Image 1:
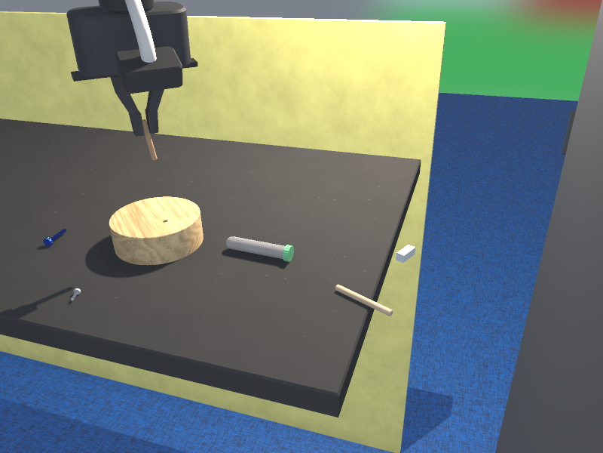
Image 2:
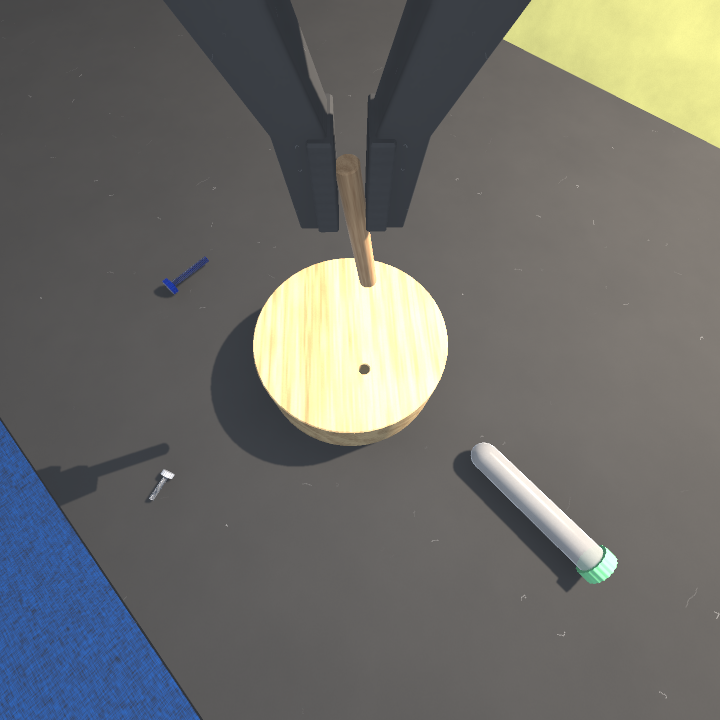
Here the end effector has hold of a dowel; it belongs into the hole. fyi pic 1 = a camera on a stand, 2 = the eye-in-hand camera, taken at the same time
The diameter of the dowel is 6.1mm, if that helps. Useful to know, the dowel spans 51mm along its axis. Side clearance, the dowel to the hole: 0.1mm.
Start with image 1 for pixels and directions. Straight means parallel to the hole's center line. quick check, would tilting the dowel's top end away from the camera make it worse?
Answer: no
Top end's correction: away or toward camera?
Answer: away
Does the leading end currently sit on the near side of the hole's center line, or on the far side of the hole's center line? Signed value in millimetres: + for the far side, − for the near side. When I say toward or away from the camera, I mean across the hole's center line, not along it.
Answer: 0.0
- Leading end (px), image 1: [154, 159]
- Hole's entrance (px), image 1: [164, 221]
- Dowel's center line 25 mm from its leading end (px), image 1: [149, 140]
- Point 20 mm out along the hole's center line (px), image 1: [162, 207]
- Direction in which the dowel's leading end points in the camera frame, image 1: [0.09, 0.80, 0.59]
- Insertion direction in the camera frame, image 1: [0.02, 0.88, 0.48]
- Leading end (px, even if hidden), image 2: [368, 280]
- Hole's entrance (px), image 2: [363, 368]
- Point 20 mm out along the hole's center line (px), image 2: [364, 354]
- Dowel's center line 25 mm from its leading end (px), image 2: [359, 235]
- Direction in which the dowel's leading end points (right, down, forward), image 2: [0.12, 0.29, 0.95]
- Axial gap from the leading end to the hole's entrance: 84.0 mm
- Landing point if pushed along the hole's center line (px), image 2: [363, 368]
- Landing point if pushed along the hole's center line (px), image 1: [164, 221]
